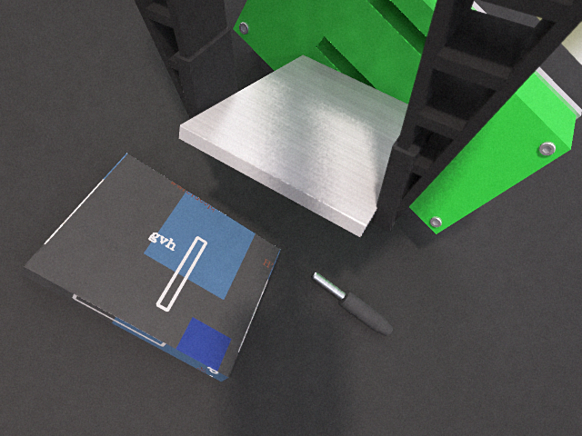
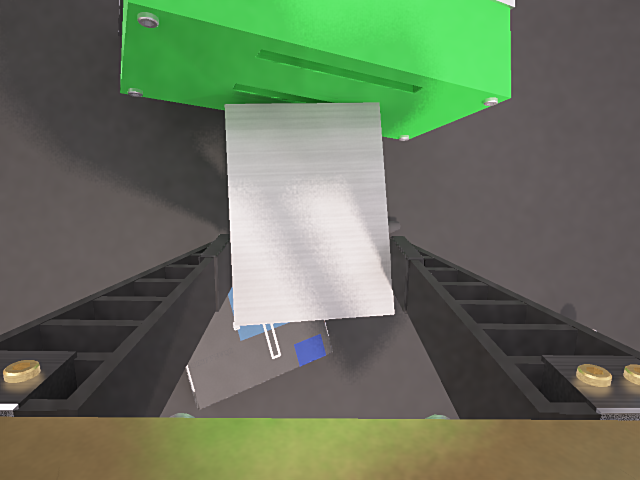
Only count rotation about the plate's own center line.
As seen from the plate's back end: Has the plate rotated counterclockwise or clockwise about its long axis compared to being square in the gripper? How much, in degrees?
6 degrees clockwise
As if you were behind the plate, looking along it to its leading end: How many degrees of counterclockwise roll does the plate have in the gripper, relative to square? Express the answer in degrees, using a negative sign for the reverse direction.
-6
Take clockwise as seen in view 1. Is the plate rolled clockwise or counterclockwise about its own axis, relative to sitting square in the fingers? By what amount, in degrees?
6 degrees clockwise
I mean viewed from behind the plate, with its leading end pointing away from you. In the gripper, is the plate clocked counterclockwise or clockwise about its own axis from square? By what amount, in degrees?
6 degrees clockwise
